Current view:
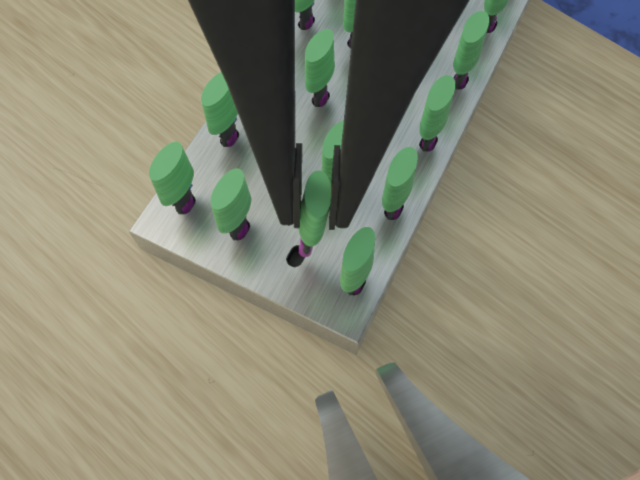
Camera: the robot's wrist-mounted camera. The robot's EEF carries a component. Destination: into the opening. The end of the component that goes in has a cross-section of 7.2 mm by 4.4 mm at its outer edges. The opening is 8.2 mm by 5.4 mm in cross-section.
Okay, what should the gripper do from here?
Swing the component's top 8.3° left and 2.2° to the near side, pivoting on its tip. Twist it 24.9° clockwise, as seen from its top. Move the component 3.4 mm left and 2.3 mm to the far side. Then push it straight in.

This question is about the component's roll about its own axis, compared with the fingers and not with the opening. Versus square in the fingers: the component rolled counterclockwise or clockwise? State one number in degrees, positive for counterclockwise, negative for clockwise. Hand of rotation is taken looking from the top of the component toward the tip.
+0.3

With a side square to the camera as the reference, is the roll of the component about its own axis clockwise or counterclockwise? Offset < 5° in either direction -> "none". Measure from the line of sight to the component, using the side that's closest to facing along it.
counterclockwise

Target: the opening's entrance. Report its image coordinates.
[296, 255]

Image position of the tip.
[305, 248]

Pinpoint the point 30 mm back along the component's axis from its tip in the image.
[315, 203]

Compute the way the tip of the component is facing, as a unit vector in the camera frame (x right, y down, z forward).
[-0.12, 0.45, 0.88]

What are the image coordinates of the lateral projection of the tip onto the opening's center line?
[294, 243]
